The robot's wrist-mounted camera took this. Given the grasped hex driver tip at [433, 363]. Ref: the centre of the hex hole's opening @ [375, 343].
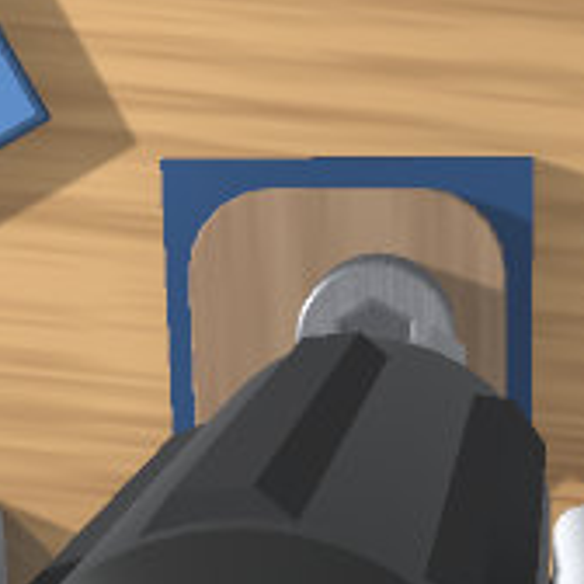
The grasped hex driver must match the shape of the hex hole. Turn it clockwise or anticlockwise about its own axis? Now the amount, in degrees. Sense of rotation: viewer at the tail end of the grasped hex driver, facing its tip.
1 degree anticlockwise
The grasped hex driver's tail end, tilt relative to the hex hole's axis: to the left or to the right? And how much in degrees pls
3 degrees left
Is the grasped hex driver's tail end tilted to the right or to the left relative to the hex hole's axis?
Left
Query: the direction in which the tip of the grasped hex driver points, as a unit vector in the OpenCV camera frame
[0.06, -0.31, 0.95]
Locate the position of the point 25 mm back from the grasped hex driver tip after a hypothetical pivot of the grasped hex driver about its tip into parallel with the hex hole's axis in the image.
[427, 408]
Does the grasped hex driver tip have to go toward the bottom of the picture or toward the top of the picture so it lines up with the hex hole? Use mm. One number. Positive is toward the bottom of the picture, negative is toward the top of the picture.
-0.1
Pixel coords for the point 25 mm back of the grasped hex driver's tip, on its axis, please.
[414, 408]
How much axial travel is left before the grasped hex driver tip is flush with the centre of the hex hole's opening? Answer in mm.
Unclear from nearly end-on: about 5 to 28 mm. A side view would help.
